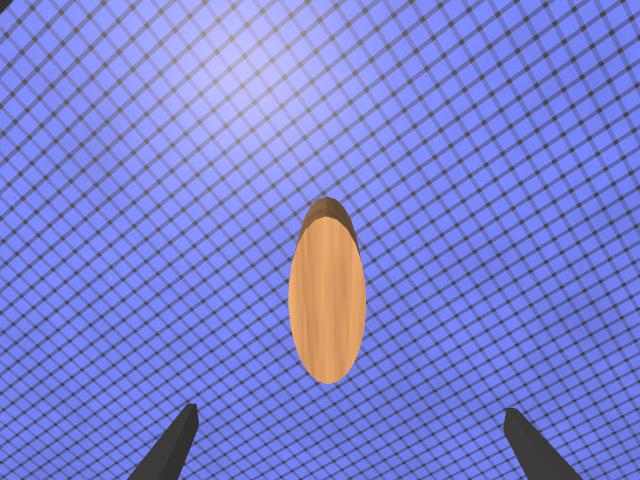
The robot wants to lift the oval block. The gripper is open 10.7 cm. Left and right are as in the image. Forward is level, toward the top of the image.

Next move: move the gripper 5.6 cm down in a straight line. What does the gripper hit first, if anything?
Nothing
